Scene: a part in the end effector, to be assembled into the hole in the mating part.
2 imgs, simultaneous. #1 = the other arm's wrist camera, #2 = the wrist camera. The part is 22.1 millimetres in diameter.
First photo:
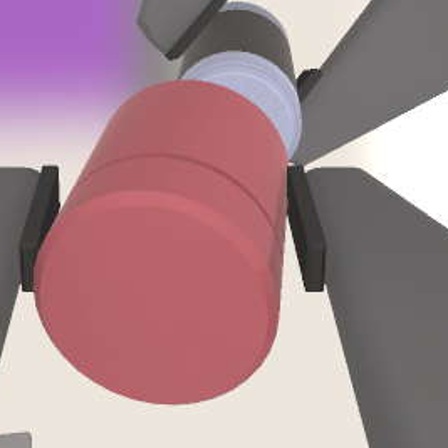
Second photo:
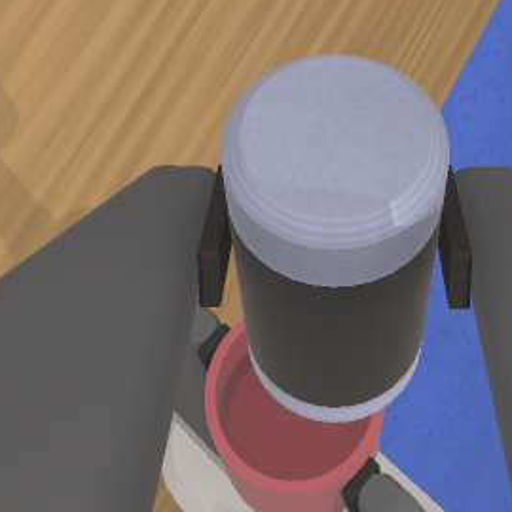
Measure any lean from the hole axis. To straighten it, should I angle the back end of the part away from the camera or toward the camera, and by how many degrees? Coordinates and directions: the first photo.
Toward the camera, 6 degrees
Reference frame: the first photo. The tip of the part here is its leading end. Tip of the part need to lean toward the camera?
No
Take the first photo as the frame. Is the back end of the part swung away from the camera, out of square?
Yes
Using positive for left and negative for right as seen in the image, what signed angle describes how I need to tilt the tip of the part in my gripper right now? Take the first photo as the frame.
3°
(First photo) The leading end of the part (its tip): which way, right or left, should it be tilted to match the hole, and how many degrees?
Left, 3°
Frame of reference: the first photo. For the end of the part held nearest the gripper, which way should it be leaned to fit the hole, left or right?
right
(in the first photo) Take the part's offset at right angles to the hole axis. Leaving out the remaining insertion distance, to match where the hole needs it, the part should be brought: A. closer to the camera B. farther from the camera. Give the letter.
A
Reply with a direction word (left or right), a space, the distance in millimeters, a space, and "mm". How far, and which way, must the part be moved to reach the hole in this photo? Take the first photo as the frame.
left 4.5 mm
